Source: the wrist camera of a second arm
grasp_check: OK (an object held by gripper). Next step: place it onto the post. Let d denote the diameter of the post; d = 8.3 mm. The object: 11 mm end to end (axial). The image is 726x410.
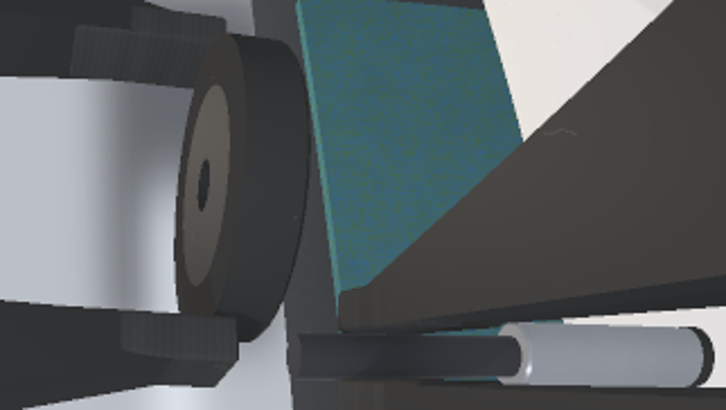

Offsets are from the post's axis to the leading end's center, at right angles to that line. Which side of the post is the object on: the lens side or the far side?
the far side
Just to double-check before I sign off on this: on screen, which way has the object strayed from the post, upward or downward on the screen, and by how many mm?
Upward, 29.9 mm
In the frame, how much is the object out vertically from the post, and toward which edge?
29.9 mm, toward the top edge
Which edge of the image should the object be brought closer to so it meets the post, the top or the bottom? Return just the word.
bottom
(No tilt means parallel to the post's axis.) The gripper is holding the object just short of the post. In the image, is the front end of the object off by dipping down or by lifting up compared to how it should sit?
down
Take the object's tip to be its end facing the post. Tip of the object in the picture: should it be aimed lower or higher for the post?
higher
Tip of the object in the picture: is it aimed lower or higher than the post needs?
lower
